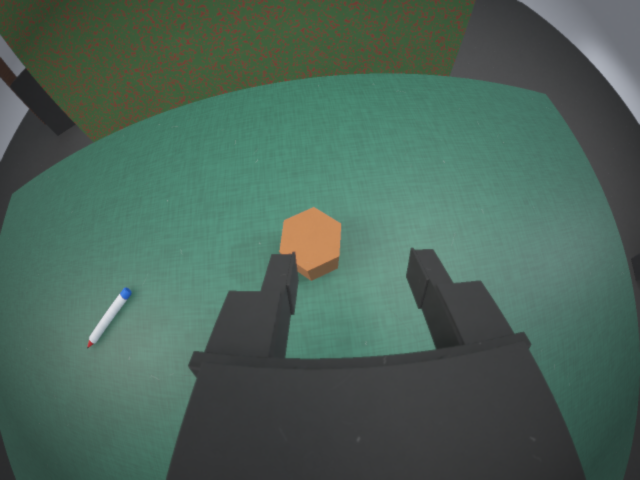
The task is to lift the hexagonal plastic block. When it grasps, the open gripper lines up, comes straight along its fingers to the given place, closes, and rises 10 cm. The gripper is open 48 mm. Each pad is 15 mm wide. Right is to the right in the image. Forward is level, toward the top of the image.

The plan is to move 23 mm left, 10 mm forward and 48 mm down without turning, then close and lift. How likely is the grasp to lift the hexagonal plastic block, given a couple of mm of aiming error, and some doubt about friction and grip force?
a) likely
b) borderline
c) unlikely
c

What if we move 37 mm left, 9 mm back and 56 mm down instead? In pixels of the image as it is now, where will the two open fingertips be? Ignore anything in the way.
(251, 299) and (325, 299)

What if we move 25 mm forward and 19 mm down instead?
(303, 228) and (393, 225)
